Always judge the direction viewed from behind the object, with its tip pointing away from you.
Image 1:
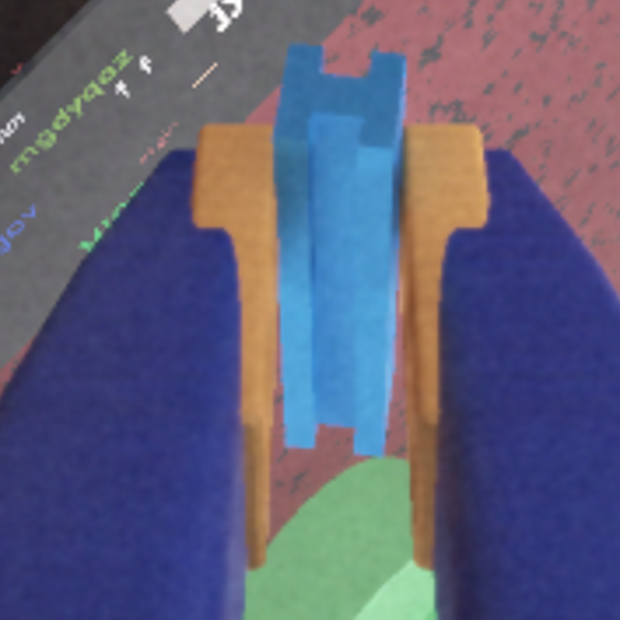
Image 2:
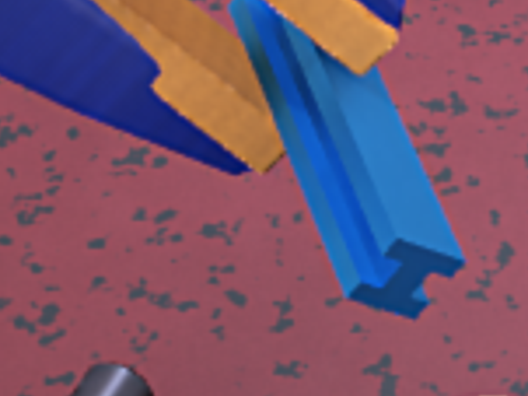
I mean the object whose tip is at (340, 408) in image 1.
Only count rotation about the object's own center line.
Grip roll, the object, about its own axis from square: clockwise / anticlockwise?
Clockwise
